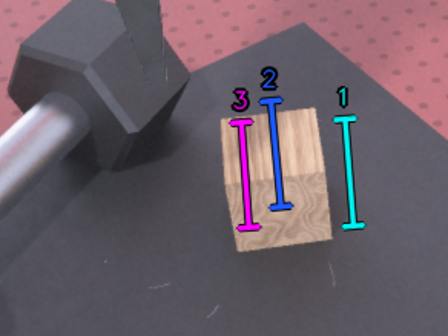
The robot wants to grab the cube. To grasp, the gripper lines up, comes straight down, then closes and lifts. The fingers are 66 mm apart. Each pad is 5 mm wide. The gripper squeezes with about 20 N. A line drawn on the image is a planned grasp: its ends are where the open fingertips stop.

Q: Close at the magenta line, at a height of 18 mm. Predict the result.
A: It's held firmly, and lifts cleanly.
